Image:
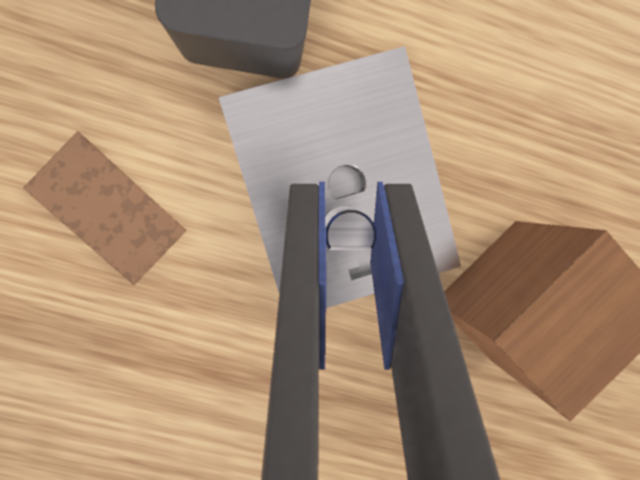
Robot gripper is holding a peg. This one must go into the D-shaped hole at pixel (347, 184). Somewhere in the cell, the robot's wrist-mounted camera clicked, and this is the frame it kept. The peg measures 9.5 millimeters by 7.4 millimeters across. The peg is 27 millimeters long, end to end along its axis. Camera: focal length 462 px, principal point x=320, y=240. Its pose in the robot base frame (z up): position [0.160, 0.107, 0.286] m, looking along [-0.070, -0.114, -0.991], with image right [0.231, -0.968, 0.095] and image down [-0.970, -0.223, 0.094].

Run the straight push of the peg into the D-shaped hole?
No. Tilt the peg's rear end 5 degrees right, pivoting on its leading end. Turn it 16 degrees counterclockwise, as seen from its rear end. Shift the peg 3.3 mm right and 10.4 mm up in the image. Then slide it straight in.
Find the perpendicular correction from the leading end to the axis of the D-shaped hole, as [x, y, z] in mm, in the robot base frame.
[10.9, -0.8, 0.0]
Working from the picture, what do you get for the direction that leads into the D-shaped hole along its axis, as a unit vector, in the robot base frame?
[0.00, 0.00, -1.00]
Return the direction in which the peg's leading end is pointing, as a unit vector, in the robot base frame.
[0.02, -0.09, -1.00]
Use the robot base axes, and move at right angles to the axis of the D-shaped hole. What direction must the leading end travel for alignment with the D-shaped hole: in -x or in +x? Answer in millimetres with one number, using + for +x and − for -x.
10.9
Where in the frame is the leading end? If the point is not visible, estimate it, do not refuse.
x=343, y=226
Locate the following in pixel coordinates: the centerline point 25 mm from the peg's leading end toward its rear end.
x=350, y=234
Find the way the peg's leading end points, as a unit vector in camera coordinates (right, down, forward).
[0.00, -0.09, 1.00]
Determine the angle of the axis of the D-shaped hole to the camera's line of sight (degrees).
9 degrees
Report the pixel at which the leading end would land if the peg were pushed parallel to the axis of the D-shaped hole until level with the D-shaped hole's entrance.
x=335, y=222
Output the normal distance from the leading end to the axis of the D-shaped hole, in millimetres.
10.9 mm
